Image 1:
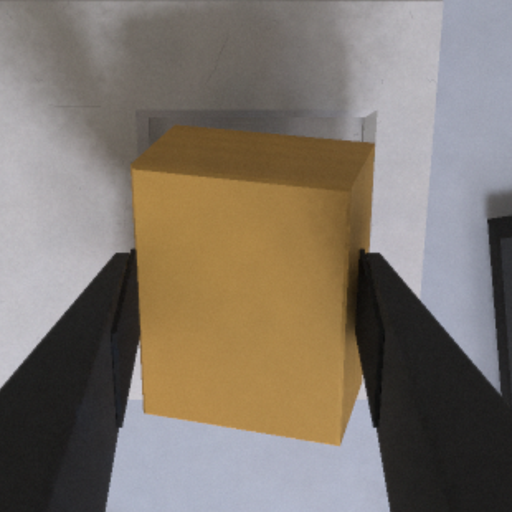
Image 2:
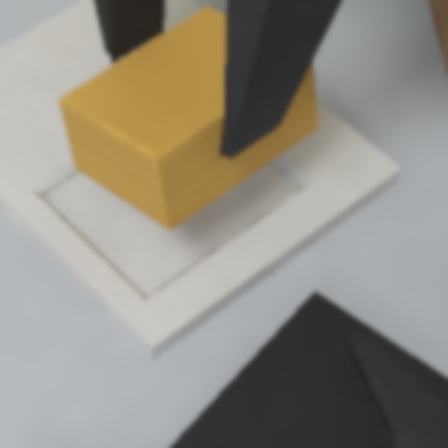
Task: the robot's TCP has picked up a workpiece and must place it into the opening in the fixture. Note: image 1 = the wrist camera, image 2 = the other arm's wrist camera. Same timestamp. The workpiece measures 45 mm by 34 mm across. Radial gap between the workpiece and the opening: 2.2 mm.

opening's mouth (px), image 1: [255, 248]
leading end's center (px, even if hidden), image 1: [272, 256]
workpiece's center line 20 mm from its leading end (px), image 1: [239, 308]
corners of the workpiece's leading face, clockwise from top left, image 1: [179, 127], [372, 144], [359, 377], [185, 351]
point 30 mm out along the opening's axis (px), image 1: [257, 326]
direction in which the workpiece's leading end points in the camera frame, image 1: [0.28, -0.41, 0.87]
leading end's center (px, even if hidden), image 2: [195, 150]
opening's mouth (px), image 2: [171, 185]
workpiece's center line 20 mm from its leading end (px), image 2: [184, 79]
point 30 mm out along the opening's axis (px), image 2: [179, 98]
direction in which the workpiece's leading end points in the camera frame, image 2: [0.20, 0.69, 0.69]
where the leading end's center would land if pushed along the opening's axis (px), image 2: [191, 183]
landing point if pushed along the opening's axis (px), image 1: [270, 228]
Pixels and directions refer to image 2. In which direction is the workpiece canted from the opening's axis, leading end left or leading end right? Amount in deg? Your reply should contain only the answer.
right, 12 deg
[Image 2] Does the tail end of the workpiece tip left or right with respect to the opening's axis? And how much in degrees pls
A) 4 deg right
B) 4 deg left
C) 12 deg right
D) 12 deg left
D
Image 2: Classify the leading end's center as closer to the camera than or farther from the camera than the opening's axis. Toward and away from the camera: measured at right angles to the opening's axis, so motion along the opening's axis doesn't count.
farther
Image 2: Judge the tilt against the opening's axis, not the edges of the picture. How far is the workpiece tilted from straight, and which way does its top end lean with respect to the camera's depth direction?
11 degrees, top end away from the camera
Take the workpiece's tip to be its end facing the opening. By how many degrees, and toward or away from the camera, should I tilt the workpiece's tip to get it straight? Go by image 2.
11 degrees, away from the camera.
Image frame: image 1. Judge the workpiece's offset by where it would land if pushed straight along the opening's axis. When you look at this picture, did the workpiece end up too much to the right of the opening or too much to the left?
right
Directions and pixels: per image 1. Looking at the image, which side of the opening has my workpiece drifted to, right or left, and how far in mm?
Right, 2.9 mm
